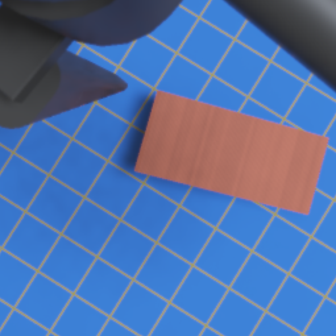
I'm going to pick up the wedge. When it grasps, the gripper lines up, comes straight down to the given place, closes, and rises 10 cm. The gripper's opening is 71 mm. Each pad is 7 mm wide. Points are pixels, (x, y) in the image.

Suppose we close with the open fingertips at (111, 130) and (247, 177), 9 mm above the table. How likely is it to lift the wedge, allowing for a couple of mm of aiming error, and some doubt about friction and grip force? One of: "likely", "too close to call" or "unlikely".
unlikely
